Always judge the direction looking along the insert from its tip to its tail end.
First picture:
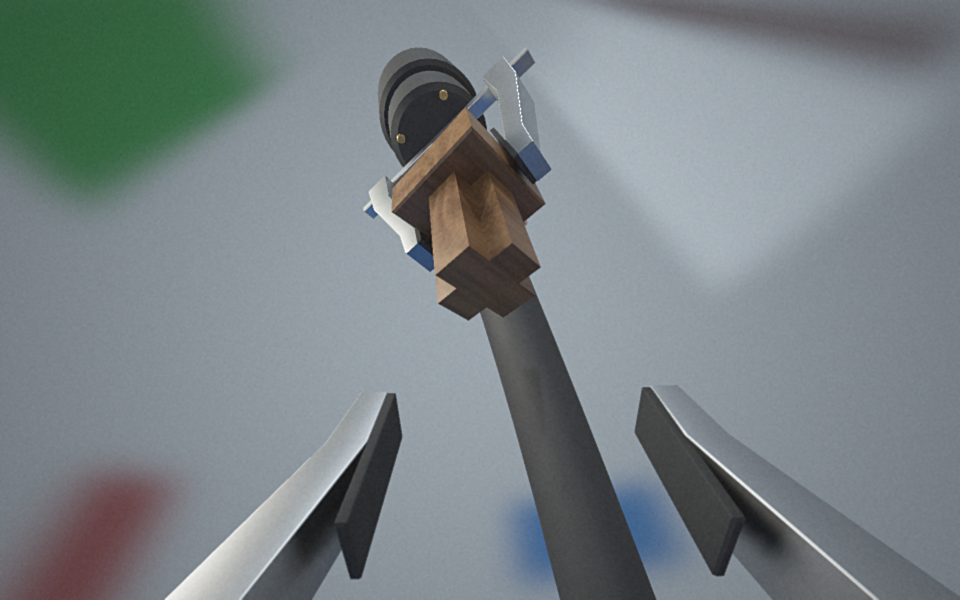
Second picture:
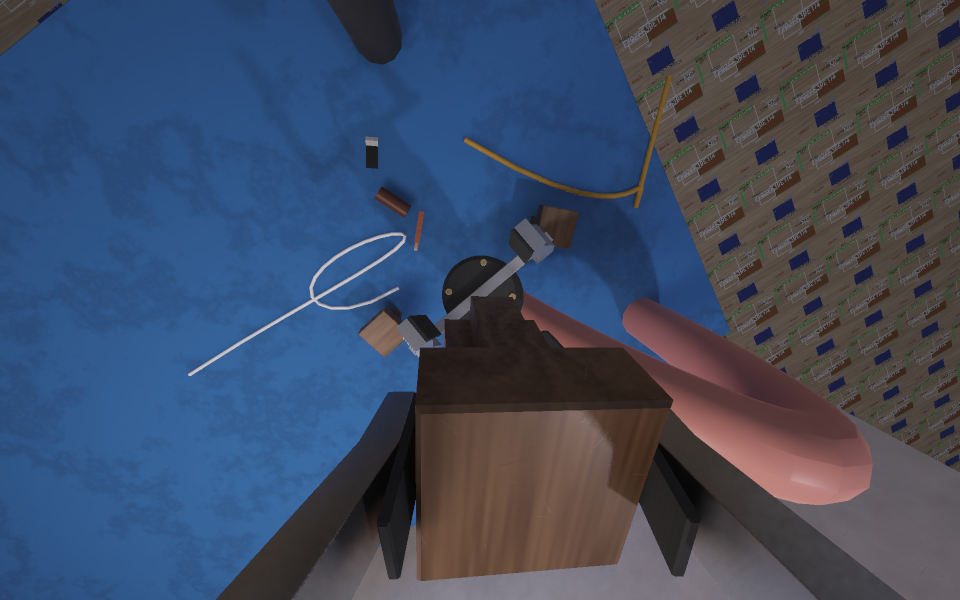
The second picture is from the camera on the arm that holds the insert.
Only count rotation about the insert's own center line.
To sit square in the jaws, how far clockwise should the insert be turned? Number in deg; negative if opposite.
+5.9
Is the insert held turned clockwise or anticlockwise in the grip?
Anticlockwise
